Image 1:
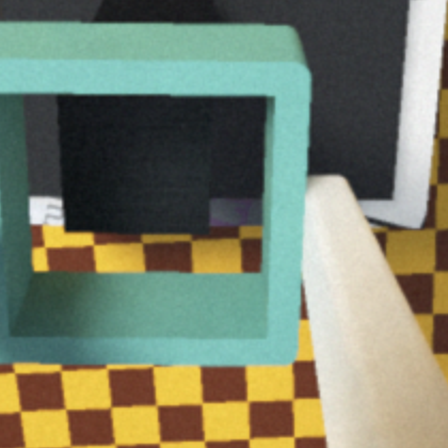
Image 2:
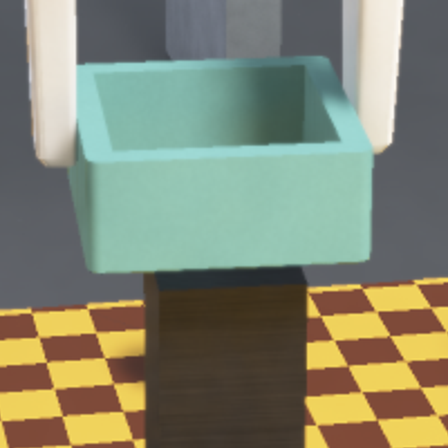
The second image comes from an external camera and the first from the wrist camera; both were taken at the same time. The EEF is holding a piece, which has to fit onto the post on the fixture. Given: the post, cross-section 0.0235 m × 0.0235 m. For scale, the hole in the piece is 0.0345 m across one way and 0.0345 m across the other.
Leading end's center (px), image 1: x=146, y=167
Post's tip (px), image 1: x=135, y=166
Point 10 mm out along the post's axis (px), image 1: x=130, y=193
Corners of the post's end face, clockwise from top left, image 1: x=56, y=94, x=211, y=96, x=210, y=234, x=63, y=233
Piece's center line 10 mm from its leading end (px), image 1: x=140, y=195
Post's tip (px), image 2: x=223, y=257
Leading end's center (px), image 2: x=212, y=213
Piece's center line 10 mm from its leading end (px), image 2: x=212, y=154
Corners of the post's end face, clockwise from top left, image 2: x=143, y=231, x=284, y=225, x=308, y=283, x=158, y=290
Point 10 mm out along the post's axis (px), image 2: x=223, y=199
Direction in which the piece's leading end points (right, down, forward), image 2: [0.01, 0.95, 0.32]
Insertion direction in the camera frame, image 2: [0.01, 0.95, 0.32]
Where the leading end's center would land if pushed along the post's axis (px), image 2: x=212, y=267
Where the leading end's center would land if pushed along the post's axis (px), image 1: x=150, y=143

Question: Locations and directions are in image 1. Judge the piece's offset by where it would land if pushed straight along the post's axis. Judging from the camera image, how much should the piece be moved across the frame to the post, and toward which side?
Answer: 1.6 mm toward the left

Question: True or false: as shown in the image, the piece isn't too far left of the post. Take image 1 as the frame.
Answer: True

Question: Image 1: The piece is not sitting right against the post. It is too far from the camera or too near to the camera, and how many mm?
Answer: Too near to the camera, by 4.2 mm.

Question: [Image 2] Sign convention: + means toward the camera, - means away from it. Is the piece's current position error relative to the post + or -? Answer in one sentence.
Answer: The error is +.

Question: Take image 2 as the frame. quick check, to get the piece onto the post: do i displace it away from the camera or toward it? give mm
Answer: away from the camera, 4.1 mm

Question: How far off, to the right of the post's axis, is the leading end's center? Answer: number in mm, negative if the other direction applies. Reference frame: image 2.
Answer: -1.8

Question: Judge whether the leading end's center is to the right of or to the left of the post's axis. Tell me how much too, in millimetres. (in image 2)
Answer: Left, 1.8 mm
